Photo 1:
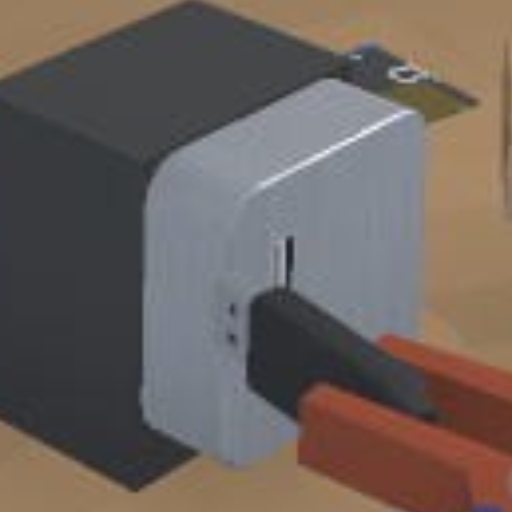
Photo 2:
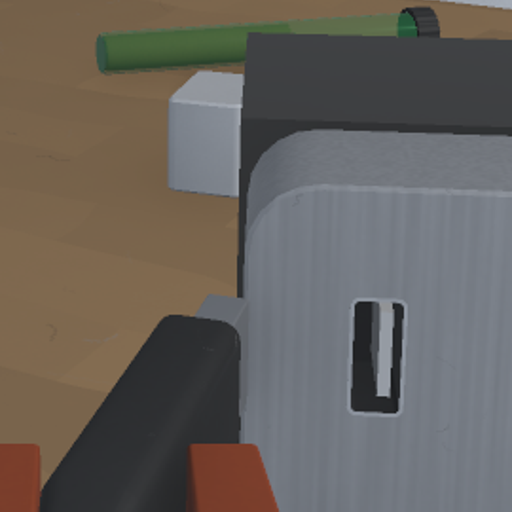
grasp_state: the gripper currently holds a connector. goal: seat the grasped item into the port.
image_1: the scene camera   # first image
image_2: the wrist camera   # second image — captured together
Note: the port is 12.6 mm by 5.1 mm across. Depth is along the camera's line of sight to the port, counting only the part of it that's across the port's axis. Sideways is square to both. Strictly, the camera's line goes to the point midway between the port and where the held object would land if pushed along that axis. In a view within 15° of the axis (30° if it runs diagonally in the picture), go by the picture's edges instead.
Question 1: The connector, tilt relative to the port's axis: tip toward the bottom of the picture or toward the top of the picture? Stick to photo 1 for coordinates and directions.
up
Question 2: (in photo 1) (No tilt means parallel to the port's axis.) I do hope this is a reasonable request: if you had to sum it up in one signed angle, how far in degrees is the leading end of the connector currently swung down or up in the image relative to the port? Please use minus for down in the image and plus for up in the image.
+6.6°
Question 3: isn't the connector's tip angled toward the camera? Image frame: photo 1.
no
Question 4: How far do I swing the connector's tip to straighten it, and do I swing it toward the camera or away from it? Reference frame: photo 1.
9.9°, toward the camera
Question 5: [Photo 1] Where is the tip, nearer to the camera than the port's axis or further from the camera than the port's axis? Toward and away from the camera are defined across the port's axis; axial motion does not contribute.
nearer
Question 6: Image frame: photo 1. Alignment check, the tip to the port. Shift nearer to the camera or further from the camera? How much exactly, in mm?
further, 13 mm
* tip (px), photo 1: (223, 305)
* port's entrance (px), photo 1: (282, 272)
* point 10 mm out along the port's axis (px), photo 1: (327, 293)
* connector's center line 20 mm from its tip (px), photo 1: (296, 357)
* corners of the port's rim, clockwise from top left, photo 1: (274, 244), (293, 234), (291, 299), (271, 311)
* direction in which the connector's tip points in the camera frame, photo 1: [-0.63, -0.23, 0.74]
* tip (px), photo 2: (227, 348)
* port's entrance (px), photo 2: (376, 357)
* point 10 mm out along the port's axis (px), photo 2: (382, 402)
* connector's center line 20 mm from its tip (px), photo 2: (176, 436)
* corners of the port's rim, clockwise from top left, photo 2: (354, 300), (404, 303), (398, 413), (350, 411)
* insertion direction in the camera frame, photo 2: [0.11, -0.23, 0.97]
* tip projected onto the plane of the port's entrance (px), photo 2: (227, 346)
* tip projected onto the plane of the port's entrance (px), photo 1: (220, 304)
